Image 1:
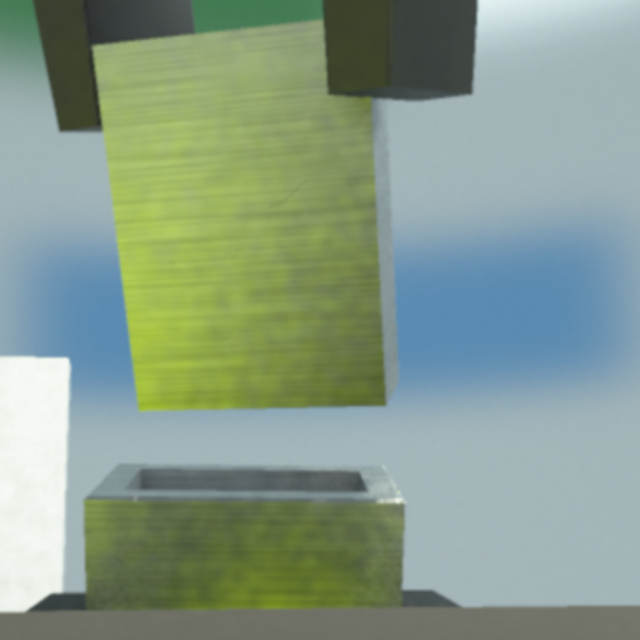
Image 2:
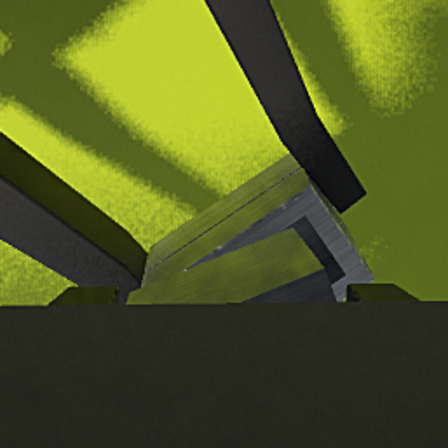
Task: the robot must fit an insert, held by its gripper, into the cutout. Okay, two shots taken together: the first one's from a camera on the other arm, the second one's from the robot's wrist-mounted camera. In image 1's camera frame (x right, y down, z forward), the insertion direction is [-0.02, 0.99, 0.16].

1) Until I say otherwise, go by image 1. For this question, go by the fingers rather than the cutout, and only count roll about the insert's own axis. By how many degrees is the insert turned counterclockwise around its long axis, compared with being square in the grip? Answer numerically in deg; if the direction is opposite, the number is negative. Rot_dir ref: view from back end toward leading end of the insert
21
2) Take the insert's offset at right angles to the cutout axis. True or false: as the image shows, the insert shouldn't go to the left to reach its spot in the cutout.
False
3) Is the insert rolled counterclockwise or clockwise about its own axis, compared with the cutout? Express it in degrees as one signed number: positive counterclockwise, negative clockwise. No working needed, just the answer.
-13
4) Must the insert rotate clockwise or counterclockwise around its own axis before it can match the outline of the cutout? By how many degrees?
counterclockwise, 13°
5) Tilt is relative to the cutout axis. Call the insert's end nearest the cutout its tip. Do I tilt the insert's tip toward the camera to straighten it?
Yes.
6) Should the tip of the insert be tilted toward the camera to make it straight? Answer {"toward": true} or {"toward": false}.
{"toward": true}
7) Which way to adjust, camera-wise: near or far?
Far.
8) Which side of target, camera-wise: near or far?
Near.
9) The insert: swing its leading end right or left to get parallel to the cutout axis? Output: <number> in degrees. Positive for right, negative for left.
-5
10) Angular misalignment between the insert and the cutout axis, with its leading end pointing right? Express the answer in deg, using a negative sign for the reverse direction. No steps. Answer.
5
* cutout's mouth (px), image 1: (248, 479)
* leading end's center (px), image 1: (272, 395)
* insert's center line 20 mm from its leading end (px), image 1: (258, 233)
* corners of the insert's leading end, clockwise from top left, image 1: (138, 411), (176, 386), (399, 380), (386, 406)
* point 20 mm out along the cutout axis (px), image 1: (249, 331)
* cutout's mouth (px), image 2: (257, 290)
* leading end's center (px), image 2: (226, 295)
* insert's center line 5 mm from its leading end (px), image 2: (227, 301)
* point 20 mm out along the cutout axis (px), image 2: (264, 331)
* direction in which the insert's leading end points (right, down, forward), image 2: [-0.10, 0.00, 1.00]
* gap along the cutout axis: 1.2 cm
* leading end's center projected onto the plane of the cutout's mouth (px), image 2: (225, 273)
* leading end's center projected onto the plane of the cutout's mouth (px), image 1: (271, 490)
